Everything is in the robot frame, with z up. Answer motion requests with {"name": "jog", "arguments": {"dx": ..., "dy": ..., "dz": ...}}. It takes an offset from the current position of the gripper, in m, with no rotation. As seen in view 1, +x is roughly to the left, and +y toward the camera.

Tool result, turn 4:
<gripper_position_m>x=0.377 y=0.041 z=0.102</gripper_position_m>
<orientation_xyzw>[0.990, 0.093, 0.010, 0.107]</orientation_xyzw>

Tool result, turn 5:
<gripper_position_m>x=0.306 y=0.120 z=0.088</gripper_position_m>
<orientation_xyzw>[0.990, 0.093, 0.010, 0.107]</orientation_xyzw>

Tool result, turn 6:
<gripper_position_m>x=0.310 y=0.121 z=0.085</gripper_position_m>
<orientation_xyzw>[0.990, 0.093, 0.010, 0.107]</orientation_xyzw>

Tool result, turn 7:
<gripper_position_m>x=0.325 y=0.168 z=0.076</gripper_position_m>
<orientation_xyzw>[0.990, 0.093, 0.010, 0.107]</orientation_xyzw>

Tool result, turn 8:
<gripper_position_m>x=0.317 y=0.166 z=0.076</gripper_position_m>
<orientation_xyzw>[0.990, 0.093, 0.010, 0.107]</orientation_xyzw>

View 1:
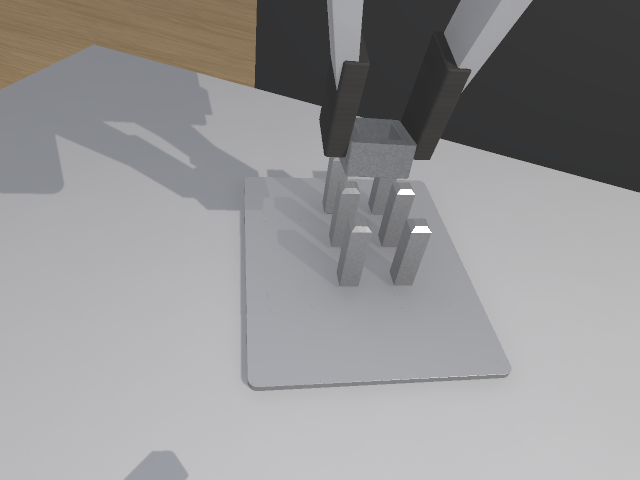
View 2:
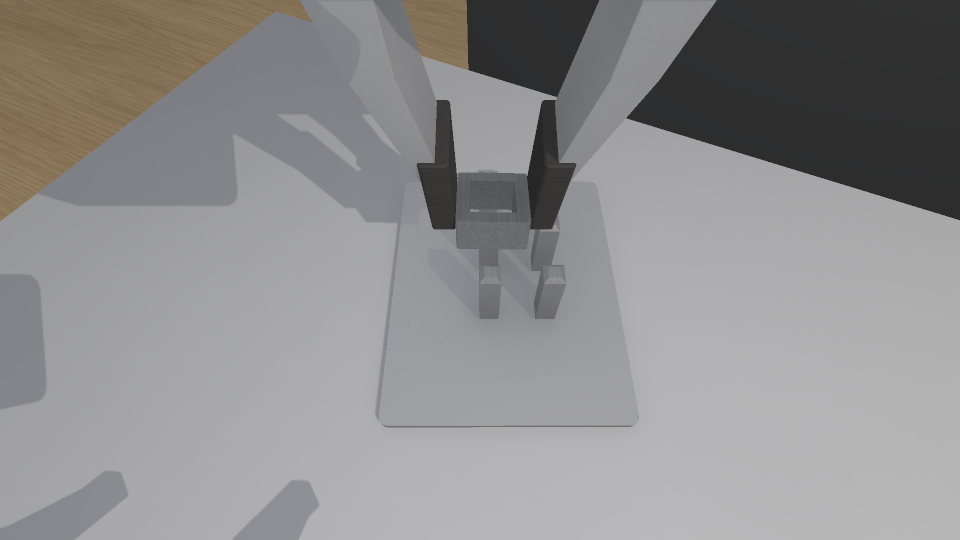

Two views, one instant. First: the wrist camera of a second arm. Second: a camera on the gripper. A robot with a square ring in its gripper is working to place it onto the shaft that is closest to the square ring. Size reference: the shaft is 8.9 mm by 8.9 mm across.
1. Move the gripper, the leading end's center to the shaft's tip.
{"name": "jog", "arguments": {"dx": -0.001, "dy": 0.004, "dz": -0.027}}
